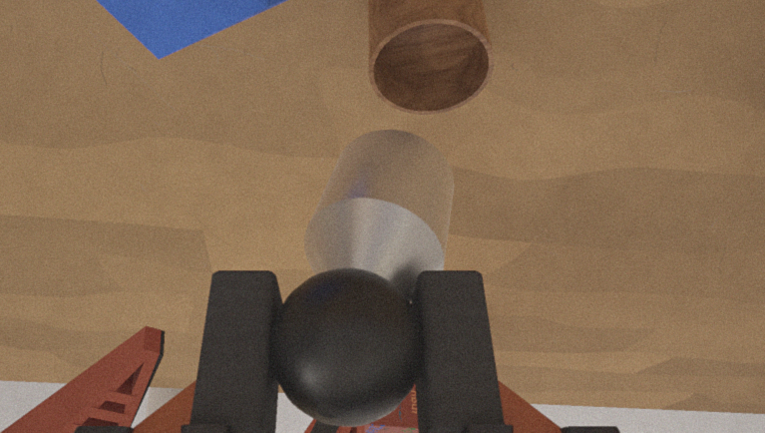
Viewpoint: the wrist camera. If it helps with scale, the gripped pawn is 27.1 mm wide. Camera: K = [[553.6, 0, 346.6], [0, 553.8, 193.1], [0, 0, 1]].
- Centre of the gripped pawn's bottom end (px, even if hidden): (393, 181)
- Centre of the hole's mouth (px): (430, 71)
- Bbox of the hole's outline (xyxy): [373, 23, 488, 111]
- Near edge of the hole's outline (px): (429, 23)
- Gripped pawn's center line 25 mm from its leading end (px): (372, 253)
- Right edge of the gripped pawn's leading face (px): (451, 182)
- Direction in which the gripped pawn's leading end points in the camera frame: [0.23, -0.57, 0.79]
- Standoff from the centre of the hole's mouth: 28.6 mm
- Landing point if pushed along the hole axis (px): (390, 92)
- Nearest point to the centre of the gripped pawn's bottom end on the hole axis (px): (439, 161)
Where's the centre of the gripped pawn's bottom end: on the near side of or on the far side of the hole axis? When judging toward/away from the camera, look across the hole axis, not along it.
Far side
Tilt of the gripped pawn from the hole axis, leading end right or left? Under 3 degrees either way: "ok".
Right
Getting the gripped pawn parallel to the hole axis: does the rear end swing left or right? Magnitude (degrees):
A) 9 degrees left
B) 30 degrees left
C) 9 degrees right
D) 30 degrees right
C
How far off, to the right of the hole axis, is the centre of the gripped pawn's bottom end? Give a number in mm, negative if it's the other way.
-10.4
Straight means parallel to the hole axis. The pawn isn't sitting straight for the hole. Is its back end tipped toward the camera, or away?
Toward
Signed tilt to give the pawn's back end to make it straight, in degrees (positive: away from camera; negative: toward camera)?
+19°
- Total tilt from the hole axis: 22 degrees
